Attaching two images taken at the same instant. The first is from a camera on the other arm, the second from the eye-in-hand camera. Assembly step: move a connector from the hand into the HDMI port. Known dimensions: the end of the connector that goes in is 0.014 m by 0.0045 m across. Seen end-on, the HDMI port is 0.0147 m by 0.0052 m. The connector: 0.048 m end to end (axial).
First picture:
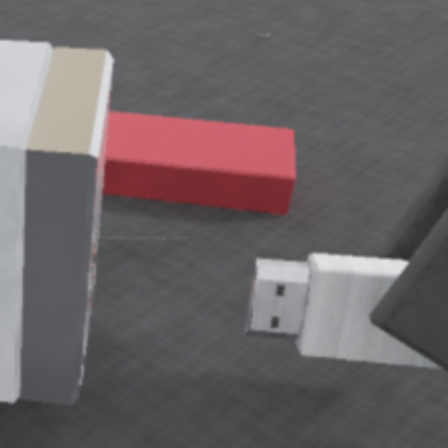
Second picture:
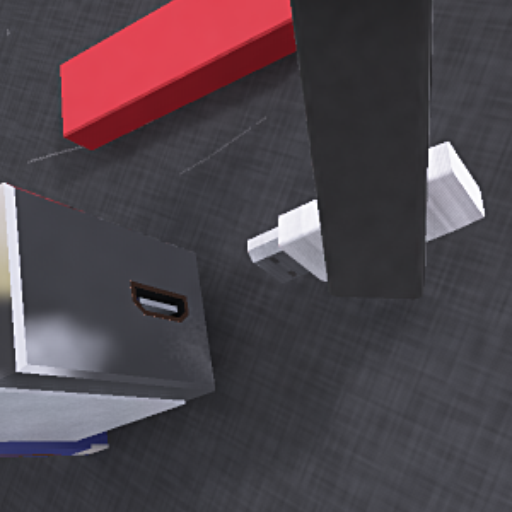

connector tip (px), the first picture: (251, 299)
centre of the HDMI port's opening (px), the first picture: (92, 271)
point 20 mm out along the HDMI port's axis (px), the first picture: (205, 282)
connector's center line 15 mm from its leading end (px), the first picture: (339, 307)
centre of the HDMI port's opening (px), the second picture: (161, 303)
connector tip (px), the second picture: (267, 265)
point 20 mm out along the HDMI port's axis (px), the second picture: (229, 275)
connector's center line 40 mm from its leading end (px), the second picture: (430, 195)
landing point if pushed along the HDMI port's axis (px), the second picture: (170, 305)
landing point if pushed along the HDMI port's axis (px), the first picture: (91, 284)
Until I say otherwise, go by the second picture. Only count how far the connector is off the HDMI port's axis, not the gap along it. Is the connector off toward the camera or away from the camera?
away from the camera
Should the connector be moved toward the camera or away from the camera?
toward the camera
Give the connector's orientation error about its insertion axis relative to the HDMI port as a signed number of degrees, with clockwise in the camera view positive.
15°
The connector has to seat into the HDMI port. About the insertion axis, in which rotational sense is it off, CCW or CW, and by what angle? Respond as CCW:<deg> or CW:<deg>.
CW:15
